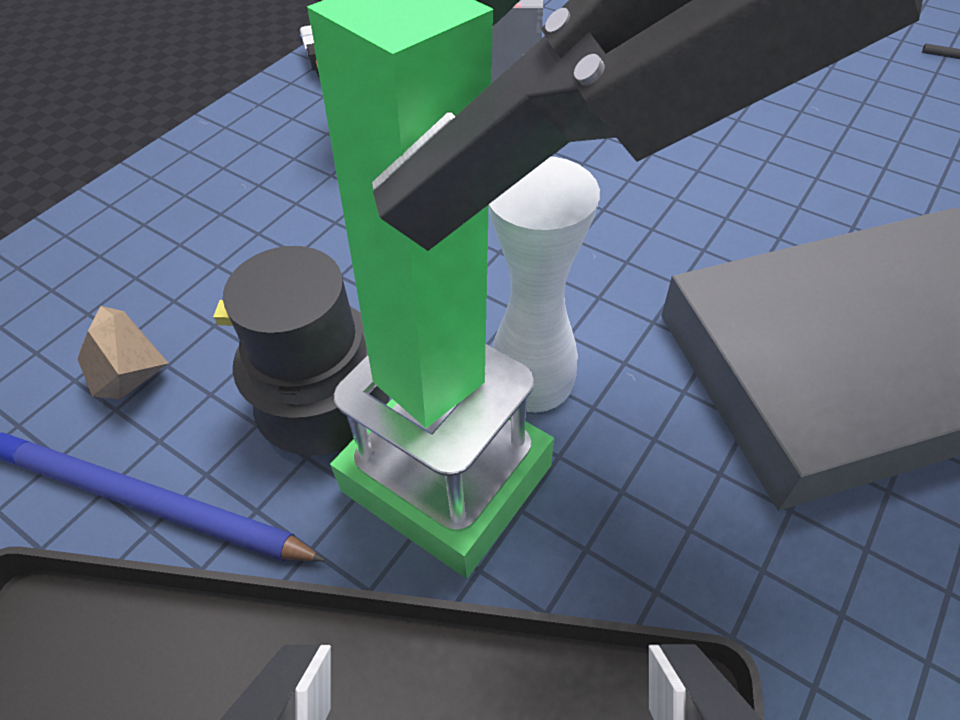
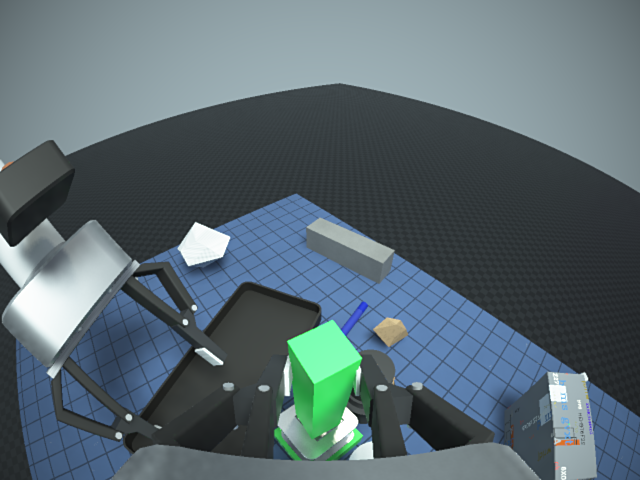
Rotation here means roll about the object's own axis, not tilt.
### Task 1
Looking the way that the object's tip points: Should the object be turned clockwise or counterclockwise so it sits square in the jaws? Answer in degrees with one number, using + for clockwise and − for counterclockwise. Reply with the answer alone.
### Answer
31

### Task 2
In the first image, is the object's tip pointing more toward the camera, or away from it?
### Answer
Away

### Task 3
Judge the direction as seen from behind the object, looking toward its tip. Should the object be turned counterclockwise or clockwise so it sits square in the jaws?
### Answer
Clockwise
